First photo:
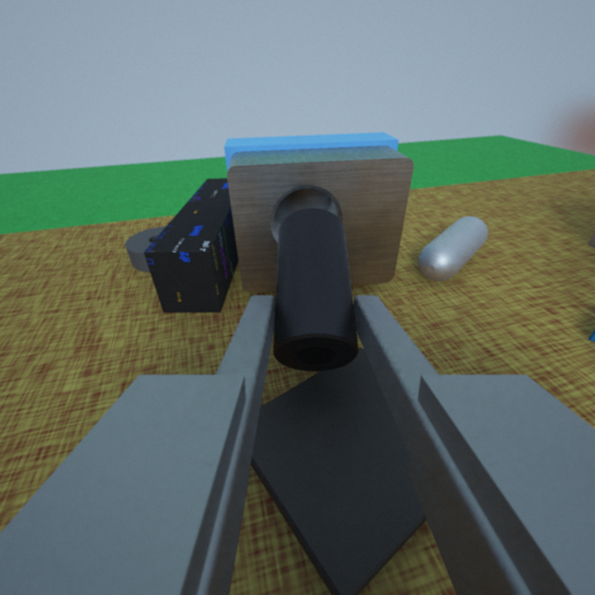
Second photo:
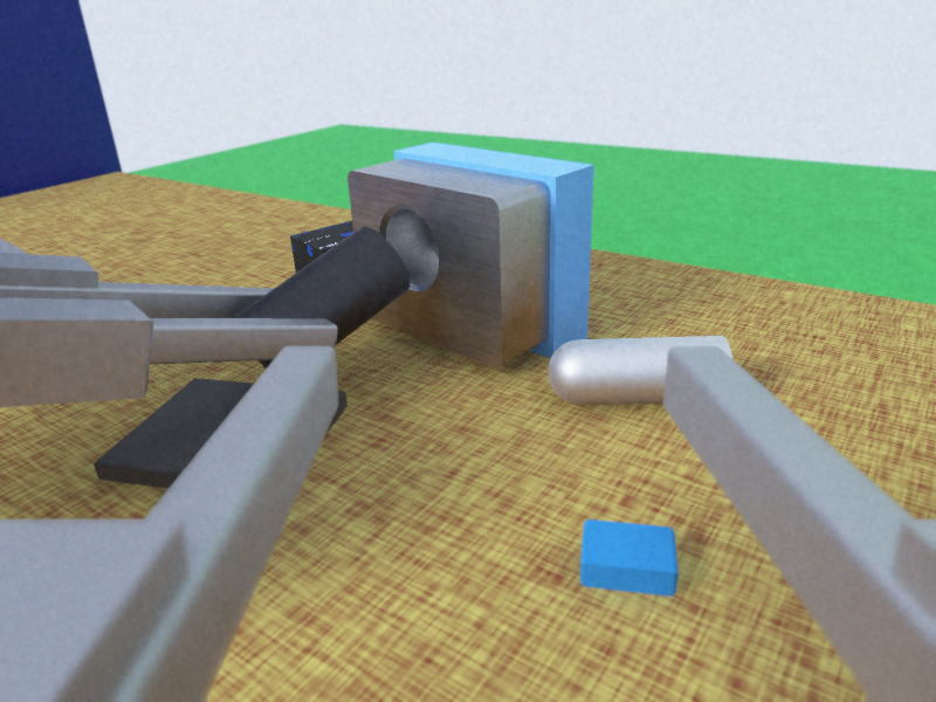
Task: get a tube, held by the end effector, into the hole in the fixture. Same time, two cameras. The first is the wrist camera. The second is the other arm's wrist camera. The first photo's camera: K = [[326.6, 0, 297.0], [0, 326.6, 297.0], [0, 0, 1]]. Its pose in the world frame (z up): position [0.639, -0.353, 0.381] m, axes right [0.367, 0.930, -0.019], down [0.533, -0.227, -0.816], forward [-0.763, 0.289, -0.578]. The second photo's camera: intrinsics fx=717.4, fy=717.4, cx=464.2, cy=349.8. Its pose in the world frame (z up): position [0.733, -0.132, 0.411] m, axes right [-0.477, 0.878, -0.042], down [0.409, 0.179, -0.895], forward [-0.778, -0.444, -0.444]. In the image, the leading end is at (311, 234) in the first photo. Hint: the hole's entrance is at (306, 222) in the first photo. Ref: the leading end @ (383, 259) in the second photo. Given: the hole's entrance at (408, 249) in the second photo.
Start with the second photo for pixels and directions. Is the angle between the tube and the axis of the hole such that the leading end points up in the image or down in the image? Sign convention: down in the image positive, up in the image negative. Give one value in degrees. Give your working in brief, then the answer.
Leading end at (383, 259)
30 mm back along its center line: (325, 302)
If it were straight, that would be at (323, 280)
The difference has a component of 21.5 px down in the image
At about 2.64 px/mm, that's 21.5 / 2.64 = 8.1 mm
Its tail end leans asin(8.1 / 30) = 16° that way, so its leading end points up in the image
Final answer: -16
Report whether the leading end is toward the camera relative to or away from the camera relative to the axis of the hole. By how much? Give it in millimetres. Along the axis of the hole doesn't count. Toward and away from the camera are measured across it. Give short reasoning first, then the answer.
The second photo: leading end at (383, 259), hole at (408, 249)
The first photo: leading end at (311, 234), hole at (306, 222)
Let g be the gap along the axis, d the offset away from the second photo's camera, and s the offset downward in the second photo
s ≈ 0.7 mm
In the second photo it looks 10.5 mm out along the axis: 0.79 g + 0.62 d = 10.5
In the first photo it looks 0.3 mm across the axis (right is positive): -0.99 d + 0.1 s = 0.3
Solving: g = 13.5 mm, d = -0.2 mm
Final answer: Toward, 0.2 mm
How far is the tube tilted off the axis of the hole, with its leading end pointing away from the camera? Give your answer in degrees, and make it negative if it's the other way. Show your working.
If it were straight, the tube would be seen about 54° from end-on
It's seen about 69° from end-on
Its tail end leans 69 - 54 = 15° away from the camera, so its leading end points toward the camera
Final answer: -15
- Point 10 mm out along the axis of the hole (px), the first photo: (309, 230)
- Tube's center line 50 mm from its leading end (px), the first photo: (314, 327)
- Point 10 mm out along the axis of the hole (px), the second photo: (389, 255)
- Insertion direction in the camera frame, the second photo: [0.69, -0.35, 0.63]
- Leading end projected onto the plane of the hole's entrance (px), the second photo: (408, 250)
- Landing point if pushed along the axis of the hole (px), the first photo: (307, 223)
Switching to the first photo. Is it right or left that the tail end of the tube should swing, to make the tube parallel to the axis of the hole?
Right
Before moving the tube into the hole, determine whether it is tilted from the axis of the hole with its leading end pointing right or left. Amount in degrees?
Right, 12°
